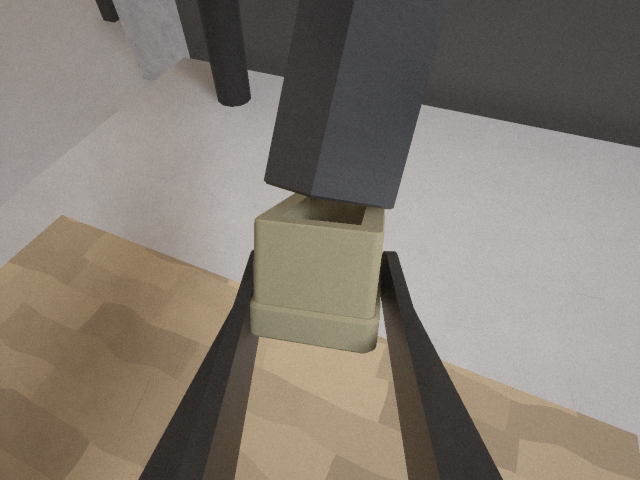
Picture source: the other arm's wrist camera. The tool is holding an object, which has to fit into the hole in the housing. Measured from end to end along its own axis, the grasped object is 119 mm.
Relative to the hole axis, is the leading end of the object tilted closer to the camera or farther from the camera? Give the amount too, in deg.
closer, 6.5°
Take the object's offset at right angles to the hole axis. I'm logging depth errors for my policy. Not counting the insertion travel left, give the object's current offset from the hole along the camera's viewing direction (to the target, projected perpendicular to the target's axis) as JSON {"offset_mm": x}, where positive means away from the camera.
{"offset_mm": -5.0}
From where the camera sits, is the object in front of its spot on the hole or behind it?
in front
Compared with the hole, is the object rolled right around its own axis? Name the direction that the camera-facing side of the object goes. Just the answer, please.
no
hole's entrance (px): (331, 206)
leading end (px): (332, 197)
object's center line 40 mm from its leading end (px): (367, 47)
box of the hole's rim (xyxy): [281, 193, 368, 225]
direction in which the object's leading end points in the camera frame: [-0.22, 0.96, 0.18]
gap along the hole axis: 3.6 mm
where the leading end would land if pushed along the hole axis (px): (331, 210)
